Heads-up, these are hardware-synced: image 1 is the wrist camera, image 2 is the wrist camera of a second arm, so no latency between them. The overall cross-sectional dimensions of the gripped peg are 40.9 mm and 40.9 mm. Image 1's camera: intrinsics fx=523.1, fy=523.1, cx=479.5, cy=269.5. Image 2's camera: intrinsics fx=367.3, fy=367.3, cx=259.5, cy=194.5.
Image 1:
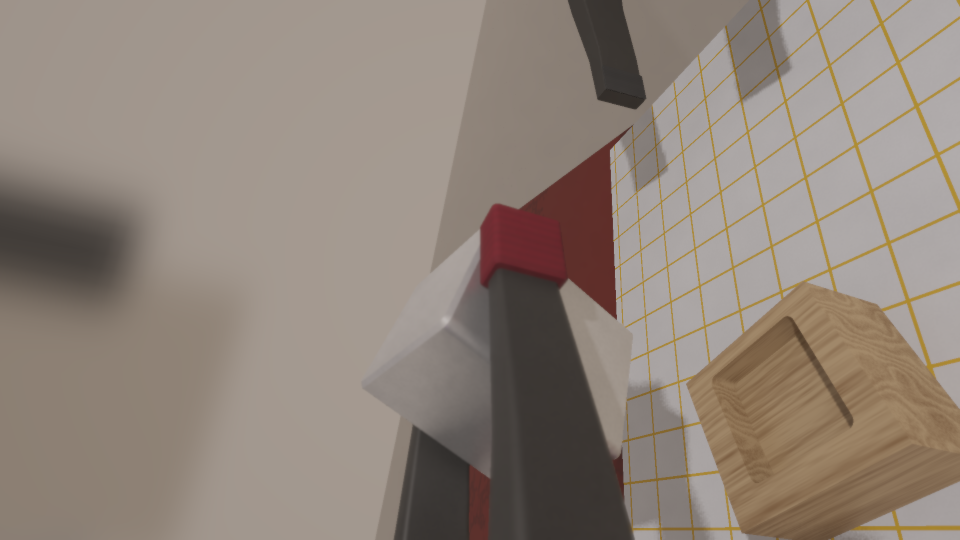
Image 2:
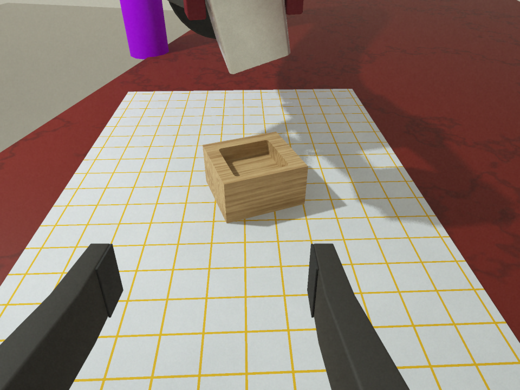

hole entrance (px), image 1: (771, 398)
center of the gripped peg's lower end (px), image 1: (574, 413)
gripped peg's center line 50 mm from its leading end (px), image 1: (436, 306)
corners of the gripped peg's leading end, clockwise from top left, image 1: (541, 383), (633, 337), (620, 457), (513, 492)
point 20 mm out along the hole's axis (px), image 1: (723, 387)
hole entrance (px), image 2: (252, 156)
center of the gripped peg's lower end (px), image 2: (252, 47)
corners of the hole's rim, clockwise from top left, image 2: (218, 148), (267, 139), (289, 165), (234, 176)
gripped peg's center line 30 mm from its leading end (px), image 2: (243, 4)
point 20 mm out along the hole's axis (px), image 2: (252, 132)
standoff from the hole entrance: 74.1 mm
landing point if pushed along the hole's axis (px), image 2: (253, 145)
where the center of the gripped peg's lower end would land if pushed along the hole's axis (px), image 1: (778, 452)
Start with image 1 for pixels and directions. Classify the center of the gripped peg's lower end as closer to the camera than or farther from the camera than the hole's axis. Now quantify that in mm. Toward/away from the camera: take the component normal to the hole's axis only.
closer, 4.7 mm
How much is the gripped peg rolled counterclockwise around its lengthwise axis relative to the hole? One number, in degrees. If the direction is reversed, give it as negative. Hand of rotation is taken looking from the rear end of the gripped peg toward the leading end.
-6
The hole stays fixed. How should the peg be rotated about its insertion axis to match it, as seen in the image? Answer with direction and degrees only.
counterclockwise 6 degrees
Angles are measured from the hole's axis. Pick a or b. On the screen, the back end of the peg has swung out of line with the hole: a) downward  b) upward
b
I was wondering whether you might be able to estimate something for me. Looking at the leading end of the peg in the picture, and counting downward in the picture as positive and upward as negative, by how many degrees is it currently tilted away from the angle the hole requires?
+24°
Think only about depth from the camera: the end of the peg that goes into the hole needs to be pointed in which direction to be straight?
Toward the camera
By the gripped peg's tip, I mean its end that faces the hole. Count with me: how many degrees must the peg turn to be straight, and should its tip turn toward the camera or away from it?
3 degrees, toward the camera.
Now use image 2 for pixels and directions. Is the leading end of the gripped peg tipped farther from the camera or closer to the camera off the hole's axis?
farther
